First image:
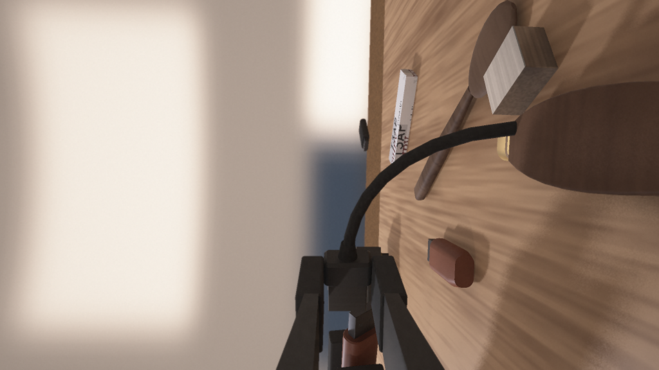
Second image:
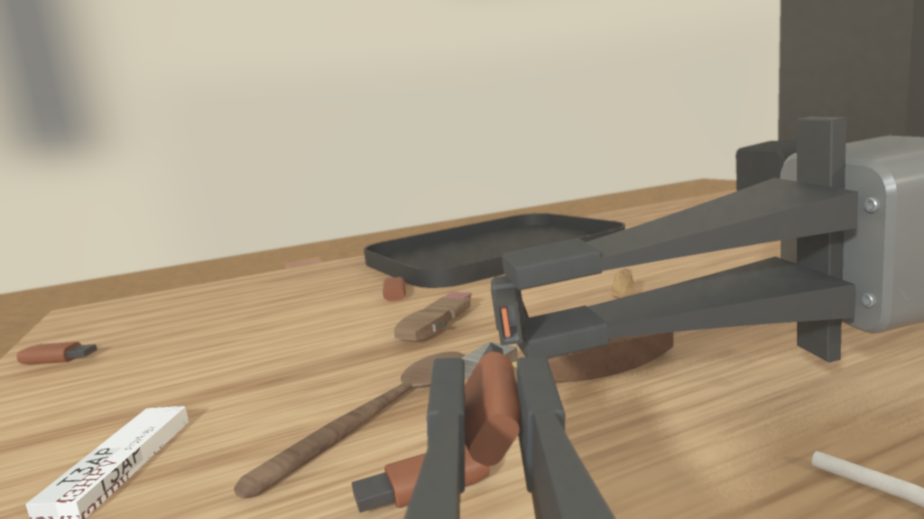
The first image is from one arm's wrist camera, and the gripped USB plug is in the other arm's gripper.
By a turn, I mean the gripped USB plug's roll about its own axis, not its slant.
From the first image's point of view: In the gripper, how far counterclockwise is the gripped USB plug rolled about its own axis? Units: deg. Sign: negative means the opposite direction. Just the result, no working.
+30
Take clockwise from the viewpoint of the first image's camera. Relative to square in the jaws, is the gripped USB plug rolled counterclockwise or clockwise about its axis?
Counterclockwise
